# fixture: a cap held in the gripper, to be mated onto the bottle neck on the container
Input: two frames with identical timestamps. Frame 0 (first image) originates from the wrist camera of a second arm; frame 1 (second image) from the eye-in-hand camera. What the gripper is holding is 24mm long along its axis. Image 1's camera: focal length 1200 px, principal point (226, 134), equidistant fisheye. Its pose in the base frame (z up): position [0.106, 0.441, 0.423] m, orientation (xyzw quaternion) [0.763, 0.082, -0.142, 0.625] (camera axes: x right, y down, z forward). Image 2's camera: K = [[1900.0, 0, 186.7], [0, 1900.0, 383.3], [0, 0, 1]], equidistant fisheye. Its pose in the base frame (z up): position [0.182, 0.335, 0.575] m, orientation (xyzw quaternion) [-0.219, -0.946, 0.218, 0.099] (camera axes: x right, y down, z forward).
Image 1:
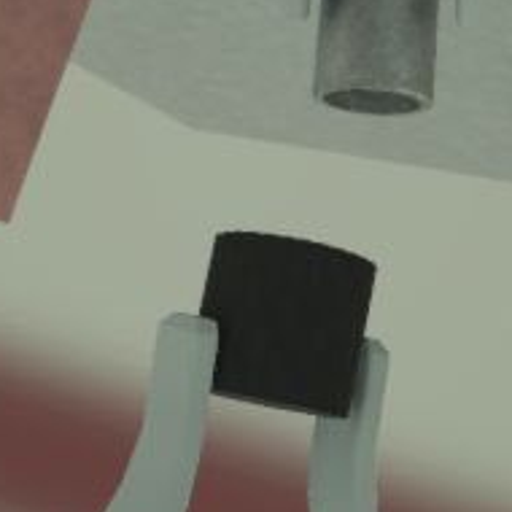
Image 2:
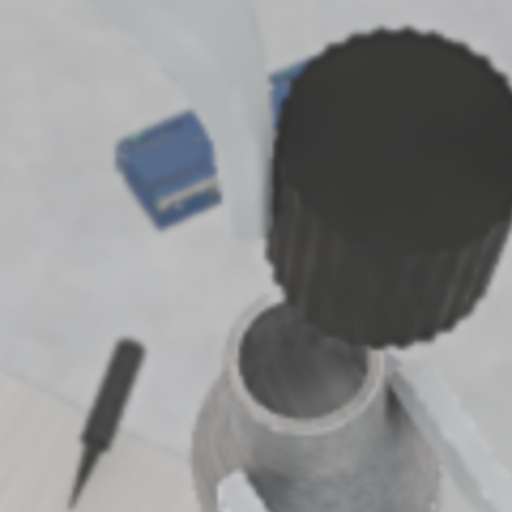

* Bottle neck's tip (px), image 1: (372, 102)
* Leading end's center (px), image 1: (296, 252)
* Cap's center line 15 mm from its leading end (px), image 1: (276, 347)
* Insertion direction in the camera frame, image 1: [0.10, -0.97, 0.20]
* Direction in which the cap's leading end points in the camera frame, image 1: [0.20, -0.95, 0.25]
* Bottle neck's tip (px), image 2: (303, 357)
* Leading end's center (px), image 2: (381, 241)
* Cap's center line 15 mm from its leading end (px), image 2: (396, 178)
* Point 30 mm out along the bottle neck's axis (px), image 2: (289, 250)
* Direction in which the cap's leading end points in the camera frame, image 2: [-0.01, 0.36, 0.93]
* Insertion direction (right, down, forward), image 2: [0.11, 0.36, 0.93]
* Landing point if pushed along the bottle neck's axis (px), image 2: (383, 332)
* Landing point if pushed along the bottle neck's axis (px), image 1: (310, 93)

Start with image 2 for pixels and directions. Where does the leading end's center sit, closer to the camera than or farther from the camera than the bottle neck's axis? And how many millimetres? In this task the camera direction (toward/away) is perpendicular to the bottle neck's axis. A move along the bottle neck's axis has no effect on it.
2 mm farther

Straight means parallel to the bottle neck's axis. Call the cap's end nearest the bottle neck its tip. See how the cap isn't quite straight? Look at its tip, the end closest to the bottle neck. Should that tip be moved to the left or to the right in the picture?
Right

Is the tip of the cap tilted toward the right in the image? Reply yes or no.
no
